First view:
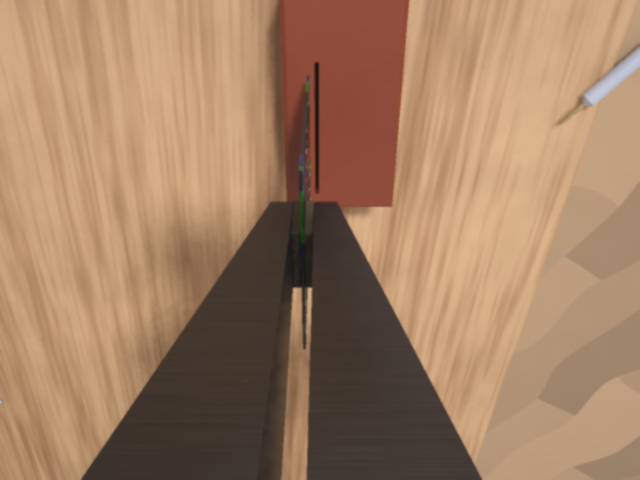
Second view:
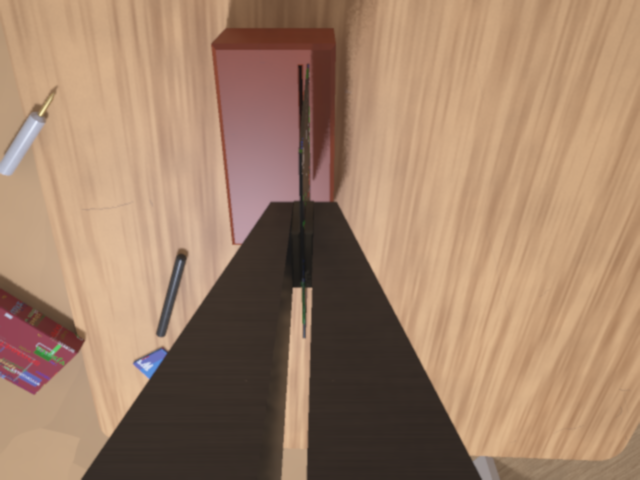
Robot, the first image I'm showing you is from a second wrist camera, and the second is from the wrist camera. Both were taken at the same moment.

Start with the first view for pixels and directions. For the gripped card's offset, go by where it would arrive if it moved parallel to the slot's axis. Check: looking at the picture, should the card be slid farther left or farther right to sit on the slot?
Farther right
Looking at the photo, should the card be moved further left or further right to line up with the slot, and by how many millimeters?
Further right, 3 mm
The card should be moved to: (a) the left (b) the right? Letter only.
b
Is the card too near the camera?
No
